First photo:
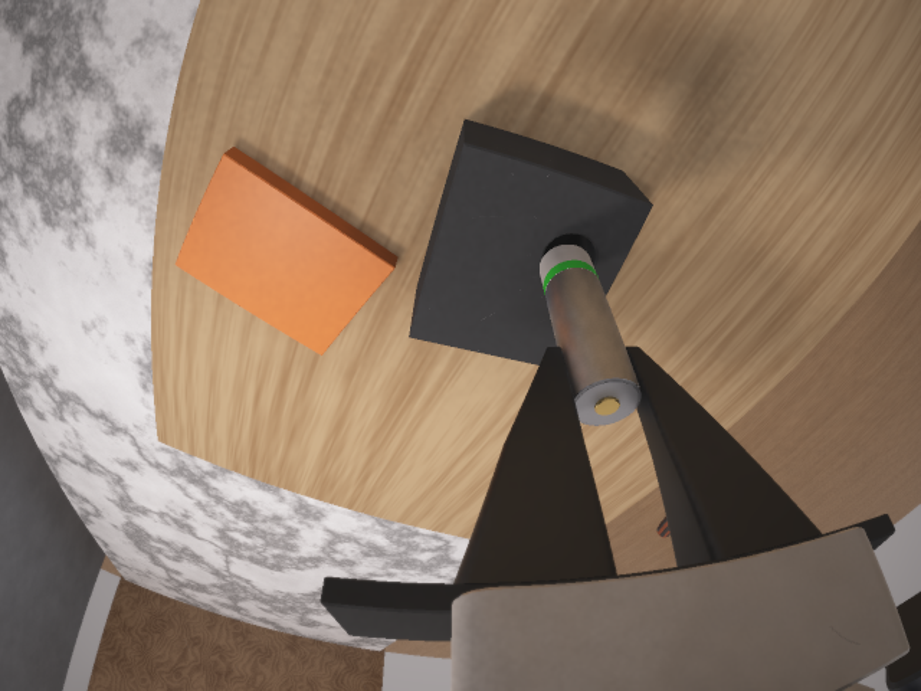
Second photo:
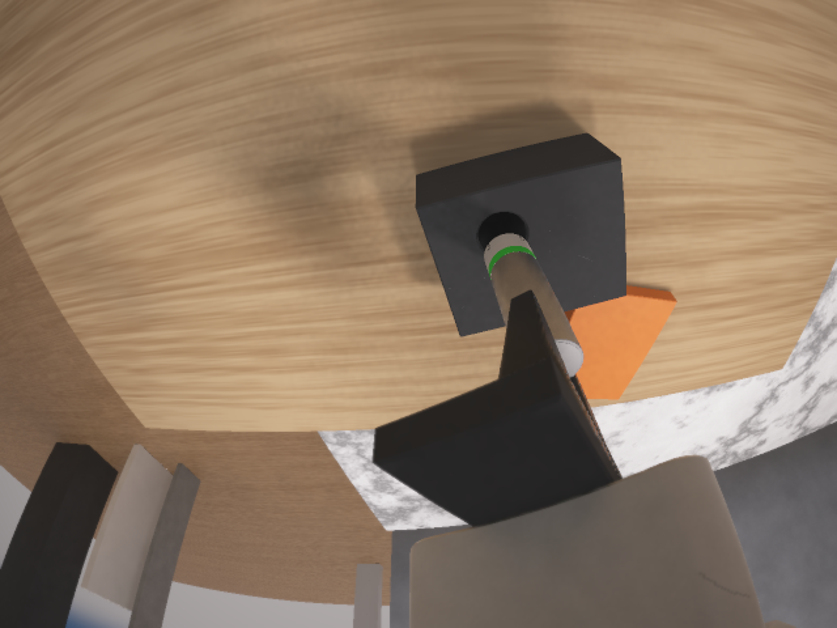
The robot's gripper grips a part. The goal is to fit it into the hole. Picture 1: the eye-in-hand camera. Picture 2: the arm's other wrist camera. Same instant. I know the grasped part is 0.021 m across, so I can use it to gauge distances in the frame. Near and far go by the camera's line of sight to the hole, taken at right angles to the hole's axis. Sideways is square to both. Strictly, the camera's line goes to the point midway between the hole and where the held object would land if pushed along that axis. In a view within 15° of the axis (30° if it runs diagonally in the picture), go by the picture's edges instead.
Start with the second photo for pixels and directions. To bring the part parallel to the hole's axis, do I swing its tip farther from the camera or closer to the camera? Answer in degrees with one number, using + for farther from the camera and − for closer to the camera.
-1
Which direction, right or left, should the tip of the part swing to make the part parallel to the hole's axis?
right
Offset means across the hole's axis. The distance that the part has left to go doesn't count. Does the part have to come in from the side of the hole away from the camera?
Yes
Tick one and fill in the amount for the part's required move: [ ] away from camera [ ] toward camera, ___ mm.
Toward camera, 4.4 mm
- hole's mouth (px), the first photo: (570, 258)
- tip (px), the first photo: (565, 266)
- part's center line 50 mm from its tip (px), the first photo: (592, 355)
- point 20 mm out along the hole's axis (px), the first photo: (580, 284)
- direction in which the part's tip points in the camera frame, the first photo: [-0.01, -0.67, 0.74]
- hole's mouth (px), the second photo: (502, 235)
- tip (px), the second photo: (507, 254)
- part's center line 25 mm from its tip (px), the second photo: (520, 285)
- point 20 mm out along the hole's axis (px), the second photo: (510, 257)
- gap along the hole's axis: 9.6 mm
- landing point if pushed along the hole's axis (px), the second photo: (503, 243)
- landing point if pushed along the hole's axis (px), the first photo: (561, 254)
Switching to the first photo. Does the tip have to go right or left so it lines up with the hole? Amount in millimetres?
right, 3.0 mm
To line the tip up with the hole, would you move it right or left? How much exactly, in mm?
right, 3.0 mm
